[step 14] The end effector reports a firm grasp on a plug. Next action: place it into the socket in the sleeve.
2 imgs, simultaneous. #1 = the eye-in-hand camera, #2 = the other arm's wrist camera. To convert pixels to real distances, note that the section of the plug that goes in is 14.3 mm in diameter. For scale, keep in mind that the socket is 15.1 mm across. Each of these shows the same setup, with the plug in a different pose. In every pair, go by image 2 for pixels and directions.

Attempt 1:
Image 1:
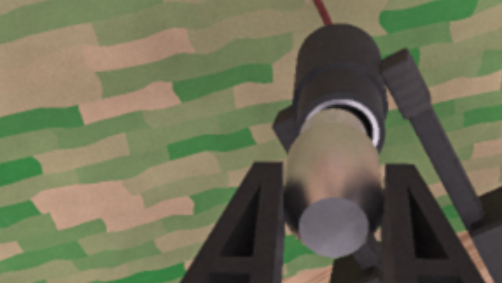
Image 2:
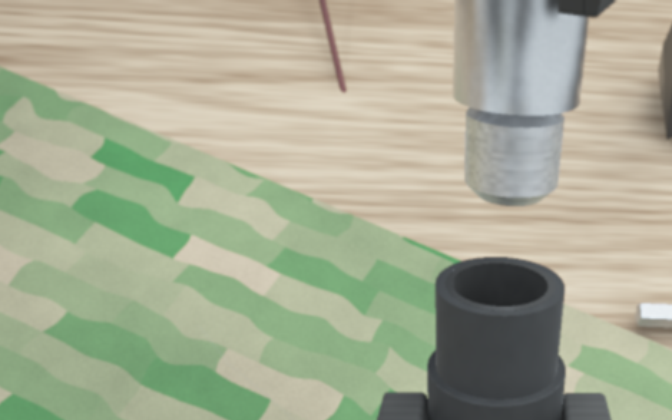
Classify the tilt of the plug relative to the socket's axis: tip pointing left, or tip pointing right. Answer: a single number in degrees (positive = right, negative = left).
-1
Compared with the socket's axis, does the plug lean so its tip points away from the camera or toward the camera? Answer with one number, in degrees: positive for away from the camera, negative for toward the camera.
-2
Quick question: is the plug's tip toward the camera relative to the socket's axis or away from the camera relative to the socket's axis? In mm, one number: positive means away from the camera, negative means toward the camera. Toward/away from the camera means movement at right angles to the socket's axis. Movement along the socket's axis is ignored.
5.6

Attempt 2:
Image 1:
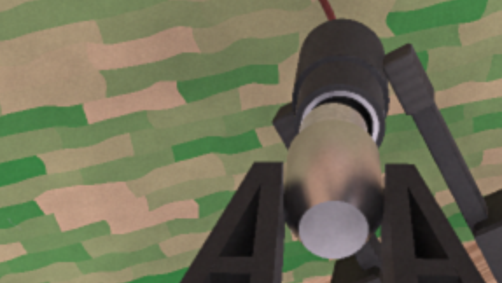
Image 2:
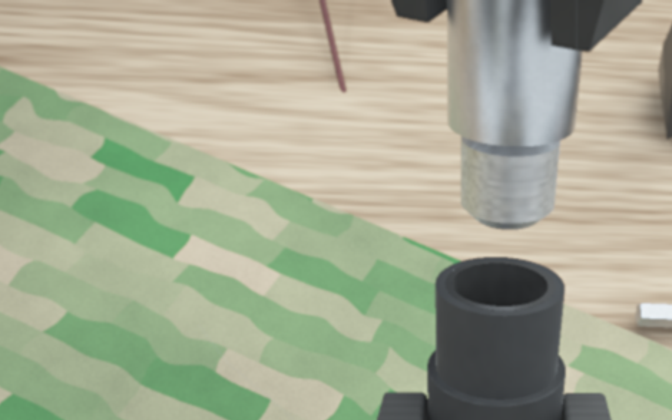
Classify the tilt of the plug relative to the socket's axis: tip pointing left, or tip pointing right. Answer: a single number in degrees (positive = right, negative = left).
0
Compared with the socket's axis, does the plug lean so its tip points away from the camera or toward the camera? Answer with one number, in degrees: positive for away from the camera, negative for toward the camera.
3
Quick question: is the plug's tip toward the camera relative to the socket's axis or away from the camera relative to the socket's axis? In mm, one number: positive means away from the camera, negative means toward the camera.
3.7

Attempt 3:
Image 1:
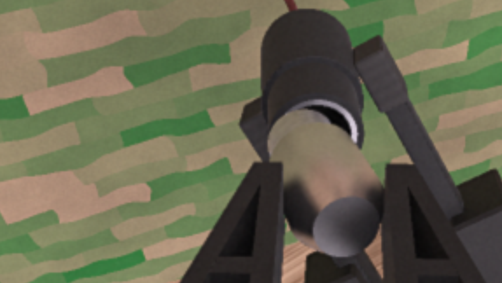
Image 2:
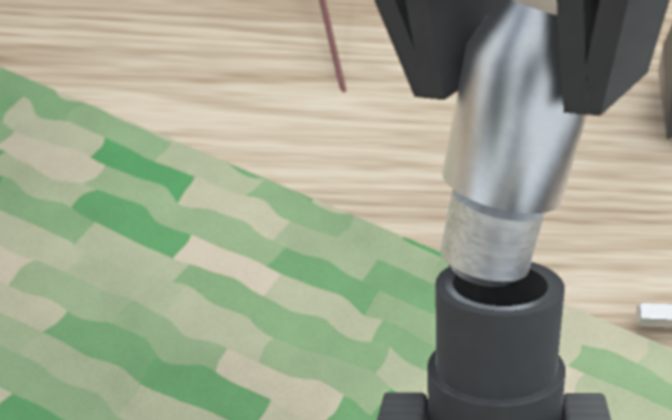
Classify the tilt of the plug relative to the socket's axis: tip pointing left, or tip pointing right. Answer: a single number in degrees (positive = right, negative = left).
-11
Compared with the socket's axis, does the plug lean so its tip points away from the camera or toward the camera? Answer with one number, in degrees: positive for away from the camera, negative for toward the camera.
0
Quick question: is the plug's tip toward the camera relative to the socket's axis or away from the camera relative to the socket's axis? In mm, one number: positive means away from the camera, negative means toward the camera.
2.2

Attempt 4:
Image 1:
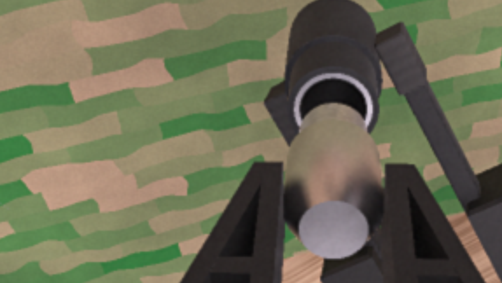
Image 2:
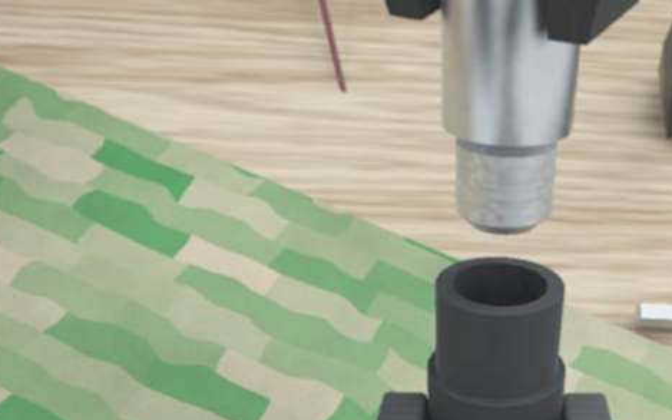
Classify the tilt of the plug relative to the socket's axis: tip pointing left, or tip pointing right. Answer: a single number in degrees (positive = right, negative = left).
0
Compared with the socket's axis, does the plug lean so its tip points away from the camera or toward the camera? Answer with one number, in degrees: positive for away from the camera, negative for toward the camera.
0
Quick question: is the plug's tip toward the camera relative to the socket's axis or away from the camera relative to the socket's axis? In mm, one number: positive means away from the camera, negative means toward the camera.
0.0
